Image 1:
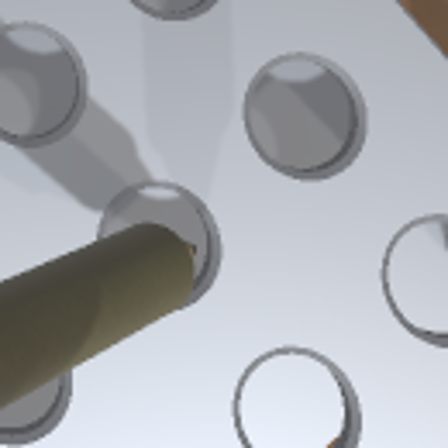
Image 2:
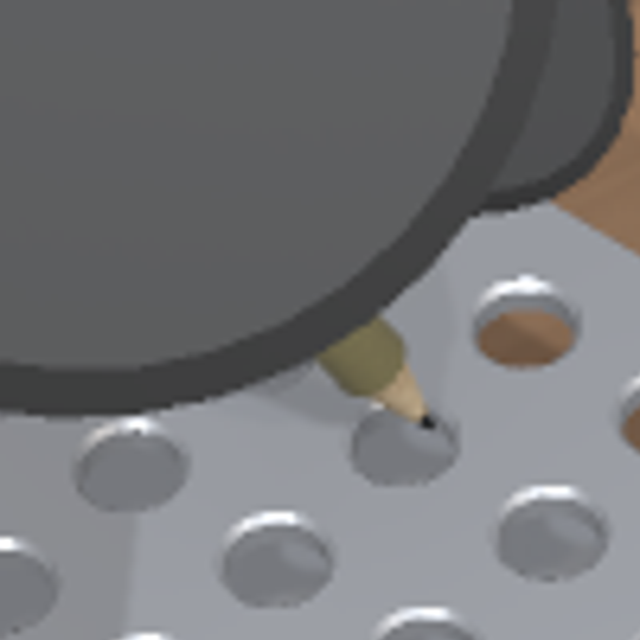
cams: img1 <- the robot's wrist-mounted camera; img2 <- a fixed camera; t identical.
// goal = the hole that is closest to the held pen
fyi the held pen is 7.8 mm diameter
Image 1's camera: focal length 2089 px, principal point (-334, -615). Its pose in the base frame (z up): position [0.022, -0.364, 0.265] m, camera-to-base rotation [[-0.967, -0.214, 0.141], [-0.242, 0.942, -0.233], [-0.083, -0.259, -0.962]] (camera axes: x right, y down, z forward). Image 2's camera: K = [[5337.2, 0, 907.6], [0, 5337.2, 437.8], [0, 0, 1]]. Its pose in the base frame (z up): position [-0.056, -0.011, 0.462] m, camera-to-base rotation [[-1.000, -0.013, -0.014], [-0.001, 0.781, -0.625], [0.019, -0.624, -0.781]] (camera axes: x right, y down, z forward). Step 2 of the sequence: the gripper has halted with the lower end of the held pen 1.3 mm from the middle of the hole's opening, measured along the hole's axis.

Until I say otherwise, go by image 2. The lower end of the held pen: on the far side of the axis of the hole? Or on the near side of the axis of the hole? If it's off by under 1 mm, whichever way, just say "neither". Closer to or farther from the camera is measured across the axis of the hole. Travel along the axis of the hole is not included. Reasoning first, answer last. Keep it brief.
Leading end at (431, 427), hole at (402, 439)
Gap along the axis ≈ 1.3 mm
Pushed straight in, it lands at (431, 435)
Its miss has a component of 2.3 px to the far side
Scale that way ≈ 7.79 px/mm
Offset = 2.3 / 7.79 = 0.3 mm
Answer: neither
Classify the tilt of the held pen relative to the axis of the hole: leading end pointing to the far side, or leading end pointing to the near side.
far side
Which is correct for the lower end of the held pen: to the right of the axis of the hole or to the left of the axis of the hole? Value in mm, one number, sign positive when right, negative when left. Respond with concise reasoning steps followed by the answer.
Leading end at (431, 427), hole at (402, 439)
Gap along the axis ≈ 1.3 mm
Pushed straight in, it lands at (431, 435)
Its miss has a component of 29.9 px right
Scale that way ≈ 10.04 px/mm
Offset = 29.9 / 10.04 = 3.0 mm
Answer: 3.0
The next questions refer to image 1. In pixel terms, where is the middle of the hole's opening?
(159, 245)
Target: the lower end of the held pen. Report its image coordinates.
(192, 248)
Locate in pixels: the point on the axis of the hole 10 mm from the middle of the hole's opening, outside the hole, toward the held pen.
(174, 260)
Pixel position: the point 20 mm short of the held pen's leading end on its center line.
(129, 279)
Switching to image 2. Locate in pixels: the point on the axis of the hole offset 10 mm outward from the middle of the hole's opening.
(396, 376)
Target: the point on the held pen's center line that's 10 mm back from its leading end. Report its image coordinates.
(385, 378)
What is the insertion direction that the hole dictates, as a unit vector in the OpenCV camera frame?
[-0.02, 0.62, 0.78]
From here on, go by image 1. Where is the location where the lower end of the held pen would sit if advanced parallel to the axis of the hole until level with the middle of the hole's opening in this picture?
(190, 246)
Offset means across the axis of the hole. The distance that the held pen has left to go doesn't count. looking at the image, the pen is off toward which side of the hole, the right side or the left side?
the right side
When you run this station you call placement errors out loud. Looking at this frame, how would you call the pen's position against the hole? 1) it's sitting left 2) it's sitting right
2
